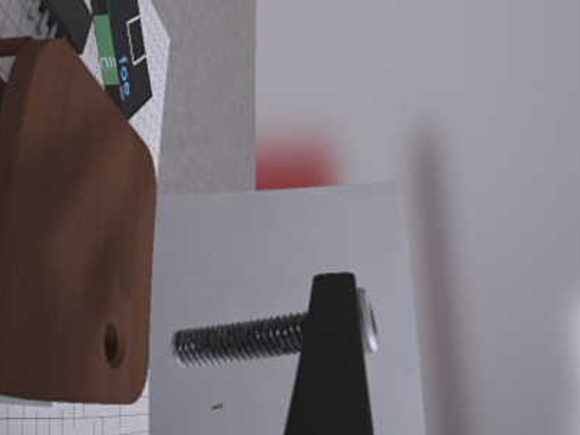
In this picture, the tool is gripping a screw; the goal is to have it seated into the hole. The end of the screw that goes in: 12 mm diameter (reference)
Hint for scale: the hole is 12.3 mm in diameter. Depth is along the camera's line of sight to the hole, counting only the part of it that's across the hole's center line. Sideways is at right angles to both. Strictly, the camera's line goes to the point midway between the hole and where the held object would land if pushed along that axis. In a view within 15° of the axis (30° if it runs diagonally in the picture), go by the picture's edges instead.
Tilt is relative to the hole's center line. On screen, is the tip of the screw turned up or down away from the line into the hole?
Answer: down
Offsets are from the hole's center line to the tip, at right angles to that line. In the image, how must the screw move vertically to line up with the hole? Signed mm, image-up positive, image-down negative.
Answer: +1.1 mm
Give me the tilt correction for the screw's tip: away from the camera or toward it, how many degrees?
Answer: Toward the camera, 7°
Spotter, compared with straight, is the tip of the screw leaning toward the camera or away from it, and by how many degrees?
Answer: Away from the camera, 7°
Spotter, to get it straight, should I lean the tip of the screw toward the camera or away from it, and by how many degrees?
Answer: Toward the camera, 7°
